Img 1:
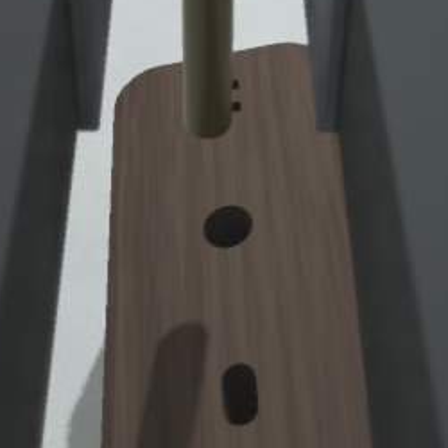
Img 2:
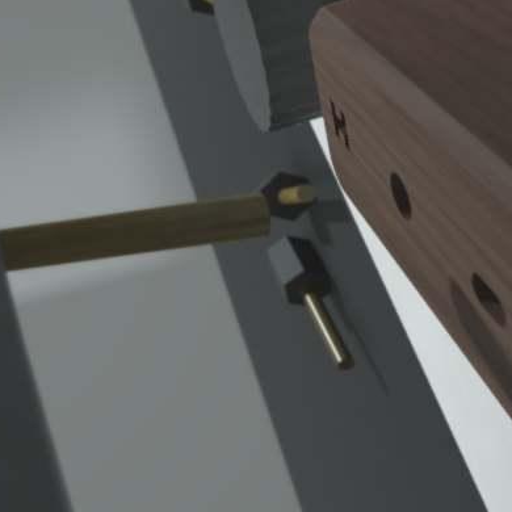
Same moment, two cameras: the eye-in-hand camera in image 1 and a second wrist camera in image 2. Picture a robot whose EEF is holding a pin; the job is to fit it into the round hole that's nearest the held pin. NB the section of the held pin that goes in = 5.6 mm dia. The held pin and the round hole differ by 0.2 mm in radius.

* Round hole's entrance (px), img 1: (227, 226)
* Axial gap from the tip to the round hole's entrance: 15 mm
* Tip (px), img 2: (263, 214)
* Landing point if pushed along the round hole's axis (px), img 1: (233, 206)
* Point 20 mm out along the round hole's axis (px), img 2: (227, 243)
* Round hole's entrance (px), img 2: (400, 196)
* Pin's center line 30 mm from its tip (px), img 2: (23, 247)
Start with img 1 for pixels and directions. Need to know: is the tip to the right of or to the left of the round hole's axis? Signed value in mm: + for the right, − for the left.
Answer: 1
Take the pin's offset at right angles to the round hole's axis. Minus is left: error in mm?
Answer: 1 mm
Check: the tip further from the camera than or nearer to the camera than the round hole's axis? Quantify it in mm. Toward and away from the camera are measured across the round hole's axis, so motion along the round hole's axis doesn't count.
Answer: Further, 3 mm
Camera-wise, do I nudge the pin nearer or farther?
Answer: nearer
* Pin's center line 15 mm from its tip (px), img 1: (207, 25)
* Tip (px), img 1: (207, 119)
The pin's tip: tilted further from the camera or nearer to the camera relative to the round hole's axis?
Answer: Further
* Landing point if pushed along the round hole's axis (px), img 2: (390, 179)
